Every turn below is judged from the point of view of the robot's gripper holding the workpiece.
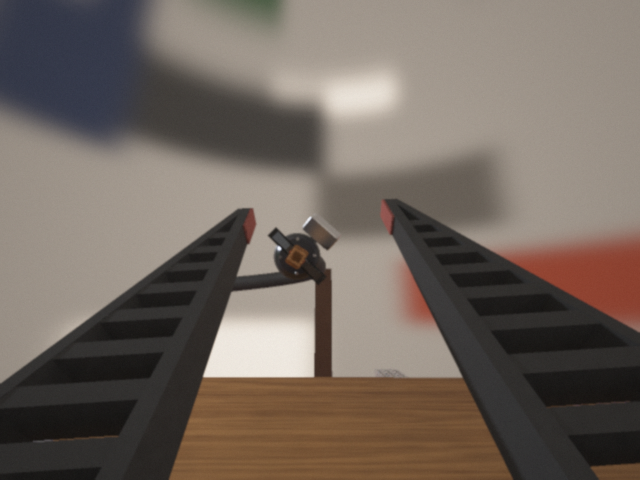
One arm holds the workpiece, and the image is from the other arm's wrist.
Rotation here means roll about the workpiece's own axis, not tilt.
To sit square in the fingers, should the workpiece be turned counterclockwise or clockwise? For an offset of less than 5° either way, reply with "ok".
Counterclockwise
